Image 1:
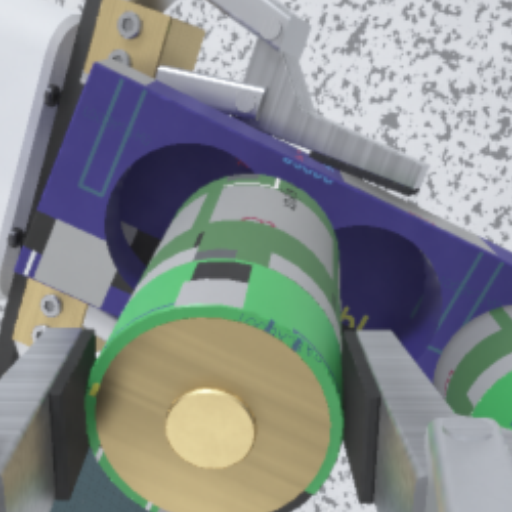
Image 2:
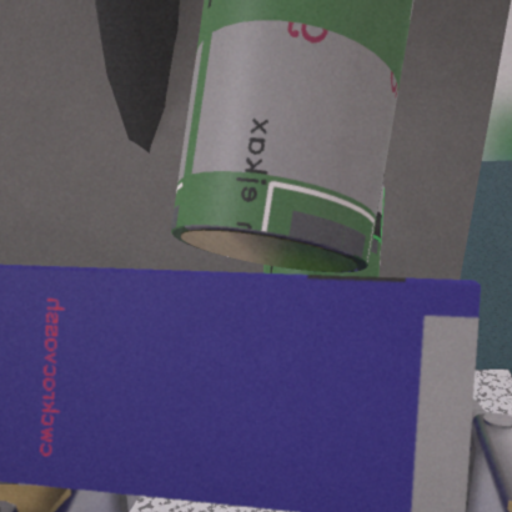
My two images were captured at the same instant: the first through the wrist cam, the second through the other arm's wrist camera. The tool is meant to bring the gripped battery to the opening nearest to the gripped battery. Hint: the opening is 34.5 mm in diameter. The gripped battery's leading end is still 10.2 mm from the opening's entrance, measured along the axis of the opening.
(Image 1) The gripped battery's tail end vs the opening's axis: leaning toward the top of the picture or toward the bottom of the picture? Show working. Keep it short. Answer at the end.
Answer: Leading end at (251, 259)
50 mm back along its center line: (221, 384)
If it were straight, that would be at (246, 356)
The difference has a component of 29.4 px toward the bottom of the picture
At about 6.81 px/mm, that's 29.4 / 6.81 = 4.3 mm
Its tail end leans asin(4.3 / 50) = 5° that way, so its leading end points toward the top of the picture
Answer: down
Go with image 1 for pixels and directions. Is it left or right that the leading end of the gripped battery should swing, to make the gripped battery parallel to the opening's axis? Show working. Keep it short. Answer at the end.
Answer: Leading end at (251, 259)
50 mm back along its center line: (221, 384)
If it were straight, that would be at (246, 356)
The difference has a component of 25.6 px left
At about 7.36 px/mm, that's 25.6 / 7.36 = 3.5 mm
Its tail end leans asin(3.5 / 50) = 4° that way, so its leading end points right
Answer: left
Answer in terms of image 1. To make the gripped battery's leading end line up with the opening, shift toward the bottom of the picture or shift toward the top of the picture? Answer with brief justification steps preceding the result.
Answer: Leading end at (251, 259), opening at (190, 230)
Gap along the axis ≈ 10.2 mm
Pushed straight in, it lands at (252, 246)
Its miss has a component of 14.8 px toward the bottom of the picture
Scale that way ≈ 4.89 px/mm
Offset = 14.8 / 4.89 = 3.0 mm
Answer: up
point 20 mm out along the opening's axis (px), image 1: (181, 256)
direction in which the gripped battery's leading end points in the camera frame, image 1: [0.11, -0.44, 0.89]
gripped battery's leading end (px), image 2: (270, 253)
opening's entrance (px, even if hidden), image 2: (266, 307)
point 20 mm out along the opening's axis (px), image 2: (274, 167)
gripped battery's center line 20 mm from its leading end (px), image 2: (289, 132)
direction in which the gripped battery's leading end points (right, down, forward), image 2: [-0.16, 0.98, 0.07]
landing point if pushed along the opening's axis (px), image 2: (266, 314)
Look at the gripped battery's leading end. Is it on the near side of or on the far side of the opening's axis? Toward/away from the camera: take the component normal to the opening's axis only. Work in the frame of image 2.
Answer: far side
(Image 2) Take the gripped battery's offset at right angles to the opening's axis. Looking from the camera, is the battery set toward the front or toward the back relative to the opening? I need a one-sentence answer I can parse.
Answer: It is set toward the back.
